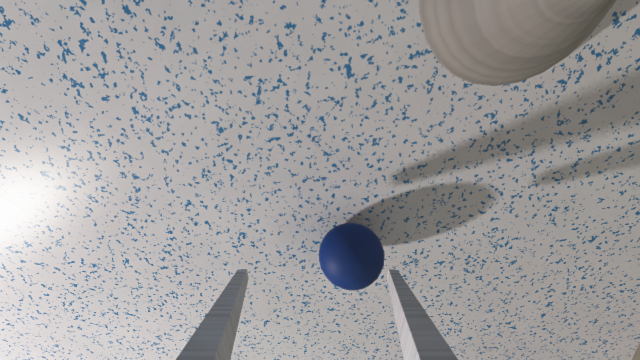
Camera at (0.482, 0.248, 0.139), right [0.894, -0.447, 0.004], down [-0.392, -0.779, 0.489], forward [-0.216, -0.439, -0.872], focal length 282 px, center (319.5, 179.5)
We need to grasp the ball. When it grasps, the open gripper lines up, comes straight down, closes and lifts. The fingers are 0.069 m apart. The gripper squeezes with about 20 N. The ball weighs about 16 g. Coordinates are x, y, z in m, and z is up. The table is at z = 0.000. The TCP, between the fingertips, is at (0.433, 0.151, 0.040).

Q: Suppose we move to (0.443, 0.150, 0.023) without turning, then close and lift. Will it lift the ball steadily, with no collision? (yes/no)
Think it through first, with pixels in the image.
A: Open fingertips: (271, 245) and (399, 245)
Their height above the table: 0.023 m
Way in: clear.
The fingers overlap it by 0.012 m from their tips.
They meet a corner or a slope.
That's too steep for friction to hold.
Answer: no

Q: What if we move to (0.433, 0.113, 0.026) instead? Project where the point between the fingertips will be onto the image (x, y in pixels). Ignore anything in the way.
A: (346, 296)

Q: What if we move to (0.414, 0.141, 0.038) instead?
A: (294, 293)
